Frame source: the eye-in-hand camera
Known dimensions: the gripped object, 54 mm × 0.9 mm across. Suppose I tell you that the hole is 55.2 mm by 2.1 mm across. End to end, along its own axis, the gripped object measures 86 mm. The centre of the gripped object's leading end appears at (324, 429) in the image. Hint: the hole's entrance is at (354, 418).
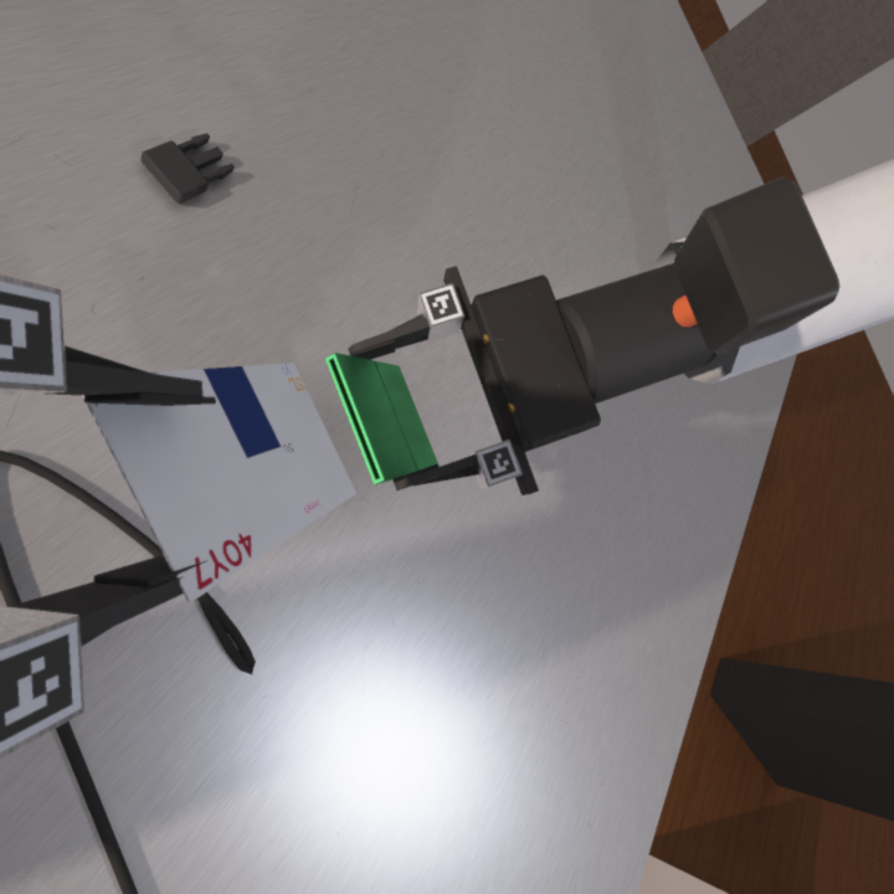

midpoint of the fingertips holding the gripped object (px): (194, 479)
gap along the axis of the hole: 26.9 mm
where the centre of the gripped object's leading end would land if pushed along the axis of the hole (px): (360, 427)
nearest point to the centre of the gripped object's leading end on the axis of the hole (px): (318, 419)

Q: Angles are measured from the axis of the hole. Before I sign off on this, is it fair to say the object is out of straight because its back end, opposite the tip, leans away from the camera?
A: No

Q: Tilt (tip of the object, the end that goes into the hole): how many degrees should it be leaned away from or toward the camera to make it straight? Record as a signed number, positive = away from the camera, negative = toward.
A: -3.9°

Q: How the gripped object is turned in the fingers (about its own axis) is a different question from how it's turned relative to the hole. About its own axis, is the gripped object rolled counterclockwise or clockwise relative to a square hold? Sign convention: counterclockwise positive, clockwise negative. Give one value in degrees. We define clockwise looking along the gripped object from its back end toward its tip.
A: 21.8

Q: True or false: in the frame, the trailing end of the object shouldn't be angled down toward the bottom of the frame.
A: True

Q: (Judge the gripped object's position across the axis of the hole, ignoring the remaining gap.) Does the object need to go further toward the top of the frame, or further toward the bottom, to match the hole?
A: Further toward the top

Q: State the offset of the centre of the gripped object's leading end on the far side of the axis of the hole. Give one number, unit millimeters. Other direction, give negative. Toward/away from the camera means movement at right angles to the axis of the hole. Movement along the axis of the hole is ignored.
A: -2.7

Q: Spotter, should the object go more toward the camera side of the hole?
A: No
